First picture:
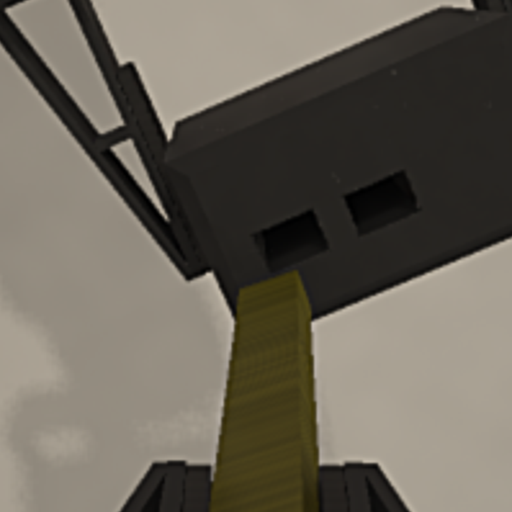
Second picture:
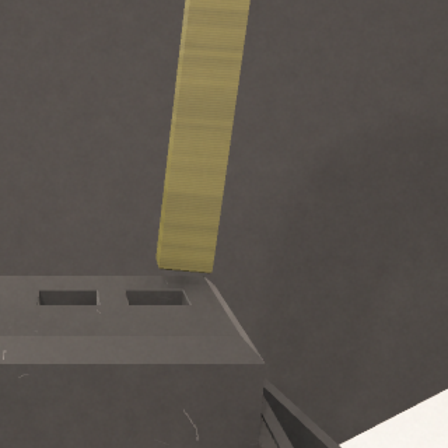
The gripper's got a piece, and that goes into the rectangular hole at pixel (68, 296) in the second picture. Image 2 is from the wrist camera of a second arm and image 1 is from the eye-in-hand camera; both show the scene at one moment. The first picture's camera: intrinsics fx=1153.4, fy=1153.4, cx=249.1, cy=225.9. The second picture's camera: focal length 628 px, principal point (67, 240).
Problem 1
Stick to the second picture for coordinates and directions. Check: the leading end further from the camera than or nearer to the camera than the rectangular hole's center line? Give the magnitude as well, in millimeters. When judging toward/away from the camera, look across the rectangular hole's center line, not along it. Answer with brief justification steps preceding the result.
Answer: The second picture: leading end at (183, 266), rectangular hole at (68, 296)
The first picture: leading end at (275, 296), rectangular hole at (381, 203)
Let g be the gap along the axis, d the offset away from the second picture's camera, and s the offset to the right in the second picture
s ≈ 16.0 mm
In the second picture it looks 4.3 mm out along the axis: 0.93 g + 0.36 d - 0.04 s = 4.3
In the first picture it looks 1.5 mm out along the axis: 0.23 g + 0.92 d - 0.32 s = 1.5
Solving: g = 2.8 mm, d = 6.5 mm
Final answer: 6.5 mm further
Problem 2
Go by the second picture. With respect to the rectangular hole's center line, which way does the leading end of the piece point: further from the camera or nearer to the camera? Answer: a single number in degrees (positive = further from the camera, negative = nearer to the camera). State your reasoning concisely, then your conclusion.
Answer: If it were straight, the piece would be seen about 72° from end-on
It's seen about 73° from end-on
Its back end leans 73 - 72 = 1° further from the camera, so its leading end points nearer to the camera
Final answer: -1
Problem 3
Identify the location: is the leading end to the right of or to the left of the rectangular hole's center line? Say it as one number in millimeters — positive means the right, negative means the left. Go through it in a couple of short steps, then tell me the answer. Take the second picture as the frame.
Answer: Leading end at (183, 266), rectangular hole at (68, 296)
Gap along the axis ≈ 2.7 mm
Pushed straight in, it lands at (182, 284)
Its miss has a component of 113.4 px to the right
Scale that way ≈ 7.11 px/mm
Offset = 113.4 / 7.11 = 15.9 mm
Final answer: +15.9
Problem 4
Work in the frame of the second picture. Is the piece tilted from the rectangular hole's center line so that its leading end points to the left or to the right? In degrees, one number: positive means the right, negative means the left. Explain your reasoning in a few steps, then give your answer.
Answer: Leading end at (183, 266)
30 mm back along its center line: (210, 49)
If it were straight, that would be at (194, 48)
The difference has a component of 16.3 px to the right
At about 7.76 px/mm, that's 16.3 / 7.76 = 2.1 mm
Its back end leans asin(2.1 / 30) = 4° that way, so its leading end points to the left
Final answer: -4
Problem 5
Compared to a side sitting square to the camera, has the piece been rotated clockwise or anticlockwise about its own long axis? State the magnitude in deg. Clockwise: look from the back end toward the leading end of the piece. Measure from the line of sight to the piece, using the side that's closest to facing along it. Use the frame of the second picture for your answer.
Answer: 9 deg anticlockwise
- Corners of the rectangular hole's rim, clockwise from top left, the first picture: (342, 196), (404, 170), (420, 211), (360, 237)
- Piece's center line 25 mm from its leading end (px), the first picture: (272, 373)
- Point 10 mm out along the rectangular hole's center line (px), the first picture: (394, 220)
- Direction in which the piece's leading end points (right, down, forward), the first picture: [0.03, -0.25, 0.97]
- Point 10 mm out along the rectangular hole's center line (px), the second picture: (68, 226)
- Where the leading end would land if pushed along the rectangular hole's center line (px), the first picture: (273, 291)
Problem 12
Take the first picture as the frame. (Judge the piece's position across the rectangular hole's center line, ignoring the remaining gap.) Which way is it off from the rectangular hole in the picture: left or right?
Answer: Left
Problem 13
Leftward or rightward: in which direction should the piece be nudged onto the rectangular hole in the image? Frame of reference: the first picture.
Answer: Rightward
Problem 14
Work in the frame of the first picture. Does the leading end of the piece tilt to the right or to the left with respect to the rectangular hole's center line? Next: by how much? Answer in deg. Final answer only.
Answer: 3 deg right
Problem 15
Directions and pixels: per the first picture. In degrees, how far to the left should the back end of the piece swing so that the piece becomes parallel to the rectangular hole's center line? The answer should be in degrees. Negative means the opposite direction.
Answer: -3
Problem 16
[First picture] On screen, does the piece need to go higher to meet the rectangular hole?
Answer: Yes
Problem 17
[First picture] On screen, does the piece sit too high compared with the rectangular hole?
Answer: No
